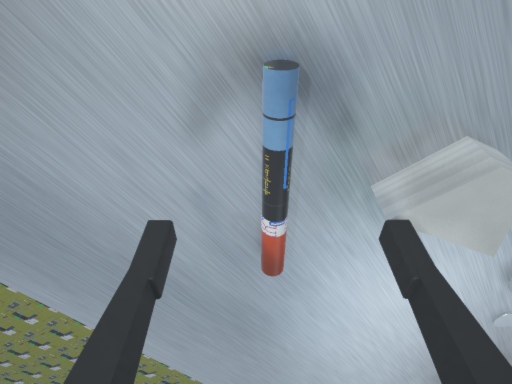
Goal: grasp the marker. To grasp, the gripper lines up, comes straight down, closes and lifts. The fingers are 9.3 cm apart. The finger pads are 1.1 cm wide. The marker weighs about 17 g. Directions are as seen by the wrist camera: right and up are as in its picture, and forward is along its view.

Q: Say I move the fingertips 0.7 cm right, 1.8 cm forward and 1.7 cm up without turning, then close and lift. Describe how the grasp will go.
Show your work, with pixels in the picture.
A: Open fingertips: (197, 192) and (379, 192)
Their height above the table: 2.5 cm
Way in: clear.
Between the pads: nothing. They close 0.9 cm short of it.
Answer: The fingers miss it, and close on air.

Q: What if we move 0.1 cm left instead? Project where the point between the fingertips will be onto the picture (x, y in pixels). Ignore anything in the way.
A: (276, 230)

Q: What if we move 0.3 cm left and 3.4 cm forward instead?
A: (267, 222)

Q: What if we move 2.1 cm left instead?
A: (230, 230)

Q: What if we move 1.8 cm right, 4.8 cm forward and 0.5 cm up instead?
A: (302, 211)

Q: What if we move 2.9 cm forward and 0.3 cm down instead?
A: (274, 228)

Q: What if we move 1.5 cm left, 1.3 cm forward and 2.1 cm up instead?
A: (245, 184)
